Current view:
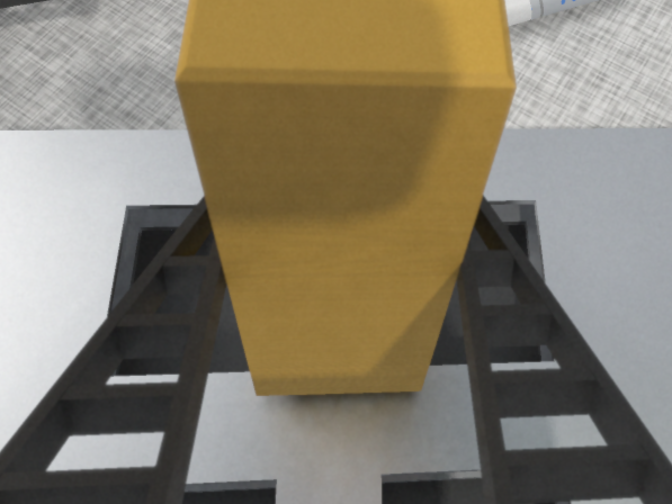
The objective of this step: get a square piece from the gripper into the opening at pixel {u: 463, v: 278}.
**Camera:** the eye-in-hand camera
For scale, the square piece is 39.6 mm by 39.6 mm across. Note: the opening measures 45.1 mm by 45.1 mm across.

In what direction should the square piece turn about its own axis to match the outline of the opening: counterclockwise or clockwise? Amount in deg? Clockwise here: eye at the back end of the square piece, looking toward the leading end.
0°
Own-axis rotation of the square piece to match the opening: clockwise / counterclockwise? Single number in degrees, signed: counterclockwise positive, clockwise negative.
0
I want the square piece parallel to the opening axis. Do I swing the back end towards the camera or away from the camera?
towards
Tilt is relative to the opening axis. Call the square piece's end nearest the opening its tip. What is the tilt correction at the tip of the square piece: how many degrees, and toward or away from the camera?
4° away from the camera
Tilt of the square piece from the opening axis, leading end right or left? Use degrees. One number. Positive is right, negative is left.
-1
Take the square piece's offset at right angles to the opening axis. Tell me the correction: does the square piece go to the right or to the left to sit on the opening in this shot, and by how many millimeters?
To the right, 30.6 millimeters
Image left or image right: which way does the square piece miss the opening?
Image left
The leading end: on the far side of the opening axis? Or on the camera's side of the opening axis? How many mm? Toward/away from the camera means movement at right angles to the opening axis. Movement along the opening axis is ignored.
camera's side, 15.1 mm
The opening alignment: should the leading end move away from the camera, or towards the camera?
away
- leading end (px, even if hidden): x=341, y=314
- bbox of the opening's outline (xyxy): [379, 200, 554, 367]
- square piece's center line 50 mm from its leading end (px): x=344, y=229
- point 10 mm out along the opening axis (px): x=467, y=266
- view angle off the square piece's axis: 20°
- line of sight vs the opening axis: 19°
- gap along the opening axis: 3.6 mm
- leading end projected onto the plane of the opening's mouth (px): x=341, y=318
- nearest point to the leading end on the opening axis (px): x=464, y=274
